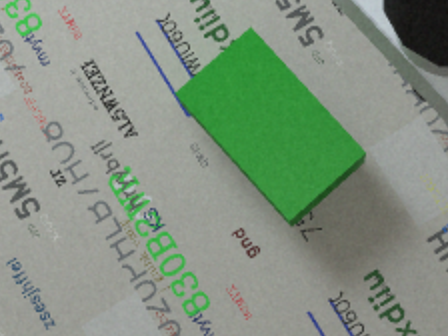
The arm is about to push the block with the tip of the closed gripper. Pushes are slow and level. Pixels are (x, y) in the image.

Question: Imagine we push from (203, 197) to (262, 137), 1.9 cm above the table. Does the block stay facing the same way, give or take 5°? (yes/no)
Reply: yes
